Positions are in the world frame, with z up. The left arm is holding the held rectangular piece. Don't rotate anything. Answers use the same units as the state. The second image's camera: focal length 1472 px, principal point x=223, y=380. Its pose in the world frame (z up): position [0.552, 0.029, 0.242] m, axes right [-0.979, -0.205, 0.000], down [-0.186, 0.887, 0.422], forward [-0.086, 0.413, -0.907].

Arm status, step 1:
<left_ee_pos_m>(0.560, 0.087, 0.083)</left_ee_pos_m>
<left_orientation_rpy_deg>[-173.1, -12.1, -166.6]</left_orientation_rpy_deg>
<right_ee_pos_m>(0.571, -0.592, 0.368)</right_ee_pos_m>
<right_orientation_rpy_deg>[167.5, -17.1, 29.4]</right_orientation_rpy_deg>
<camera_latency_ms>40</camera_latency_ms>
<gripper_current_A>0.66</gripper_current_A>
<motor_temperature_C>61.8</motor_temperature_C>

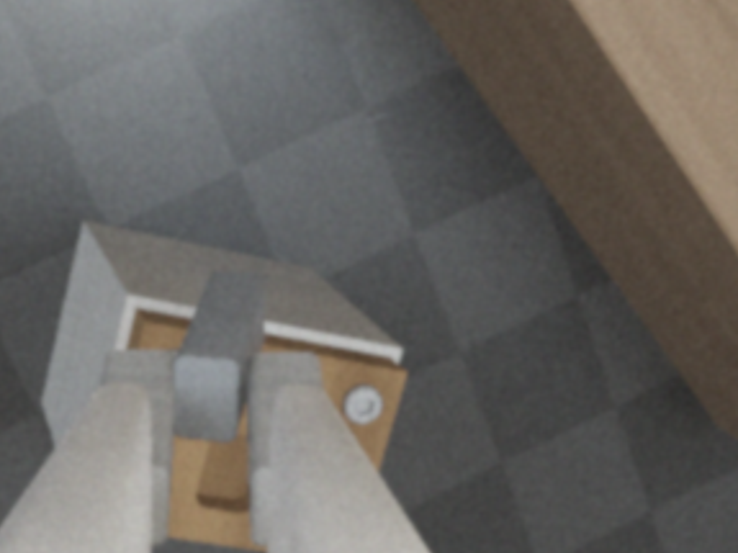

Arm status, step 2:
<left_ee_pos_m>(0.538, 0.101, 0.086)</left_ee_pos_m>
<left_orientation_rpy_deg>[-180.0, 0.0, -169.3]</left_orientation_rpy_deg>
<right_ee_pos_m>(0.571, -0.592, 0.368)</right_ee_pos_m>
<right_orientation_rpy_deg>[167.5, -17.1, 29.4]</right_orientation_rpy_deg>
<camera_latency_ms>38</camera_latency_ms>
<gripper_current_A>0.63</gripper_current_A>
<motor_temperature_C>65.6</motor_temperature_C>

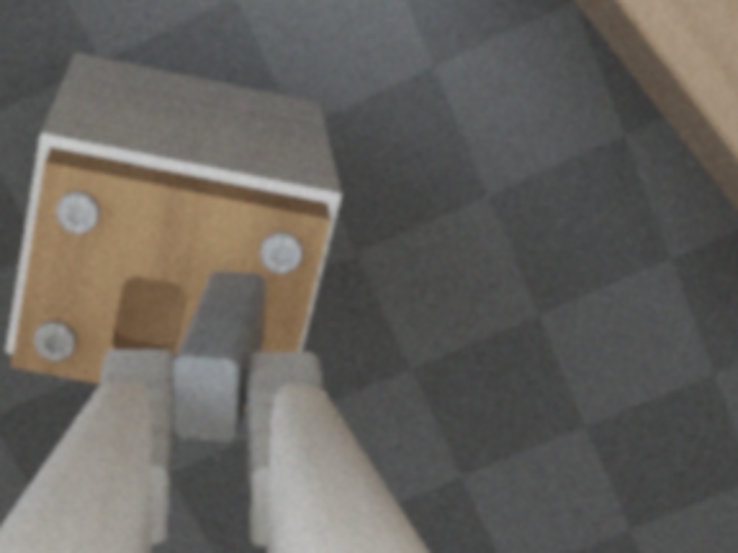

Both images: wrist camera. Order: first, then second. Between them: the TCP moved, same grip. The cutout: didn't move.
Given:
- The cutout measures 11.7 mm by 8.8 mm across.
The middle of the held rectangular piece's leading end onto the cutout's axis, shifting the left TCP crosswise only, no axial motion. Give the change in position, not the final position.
(0.010, 0.008, 0.000)
